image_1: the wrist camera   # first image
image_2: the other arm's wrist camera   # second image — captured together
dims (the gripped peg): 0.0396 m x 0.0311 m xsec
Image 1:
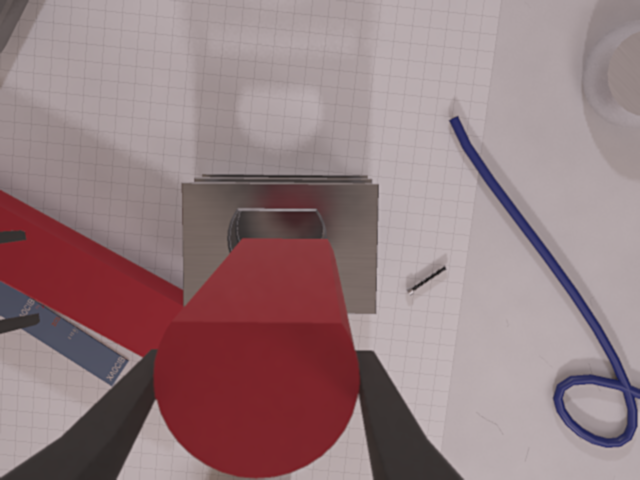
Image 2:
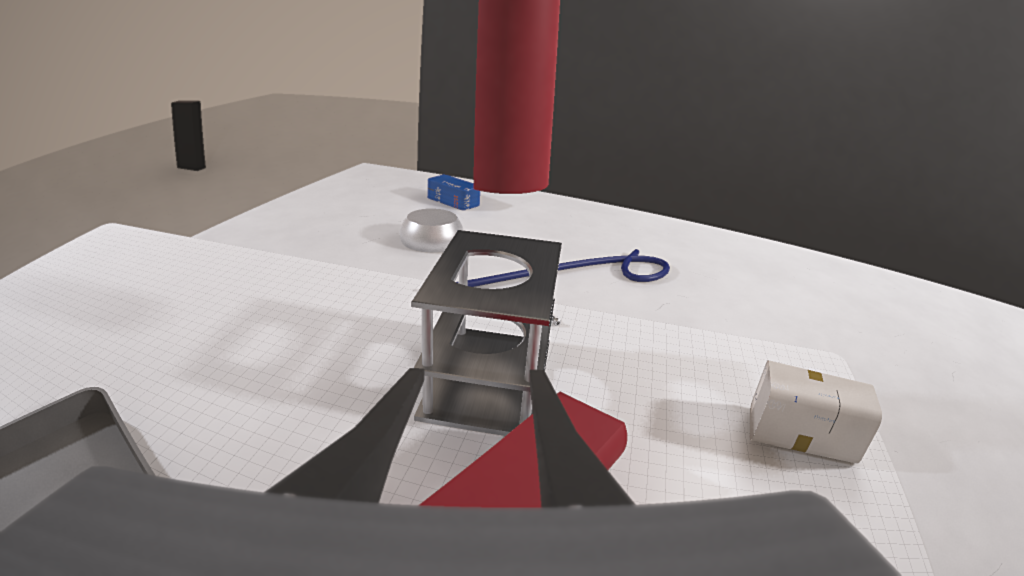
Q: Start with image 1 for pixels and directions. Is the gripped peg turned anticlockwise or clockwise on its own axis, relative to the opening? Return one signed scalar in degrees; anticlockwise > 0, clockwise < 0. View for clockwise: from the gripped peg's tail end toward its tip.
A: 0
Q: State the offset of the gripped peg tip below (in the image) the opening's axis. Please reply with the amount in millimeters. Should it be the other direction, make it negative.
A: 5.1
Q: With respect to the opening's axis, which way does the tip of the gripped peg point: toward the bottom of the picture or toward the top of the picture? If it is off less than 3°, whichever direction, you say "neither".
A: neither
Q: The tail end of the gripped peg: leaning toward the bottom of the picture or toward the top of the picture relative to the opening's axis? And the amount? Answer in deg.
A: 2° up
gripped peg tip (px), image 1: [284, 268]
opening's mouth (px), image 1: [277, 239]
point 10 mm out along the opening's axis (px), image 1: [276, 242]
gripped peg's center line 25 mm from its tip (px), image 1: [282, 278]
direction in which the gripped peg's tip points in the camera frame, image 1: [0.00, -0.11, 0.99]
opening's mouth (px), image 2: [486, 267]
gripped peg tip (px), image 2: [504, 181]
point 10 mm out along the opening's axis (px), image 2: [487, 248]
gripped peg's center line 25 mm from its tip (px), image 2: [507, 127]
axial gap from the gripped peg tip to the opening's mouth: 42.1 mm
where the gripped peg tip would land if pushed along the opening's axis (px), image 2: [498, 264]
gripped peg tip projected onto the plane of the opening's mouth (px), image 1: [288, 250]
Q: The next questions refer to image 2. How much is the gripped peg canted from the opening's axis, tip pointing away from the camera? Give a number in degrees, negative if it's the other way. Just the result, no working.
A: 0
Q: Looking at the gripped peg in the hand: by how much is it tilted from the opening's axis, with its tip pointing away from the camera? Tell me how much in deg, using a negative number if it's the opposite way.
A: 0
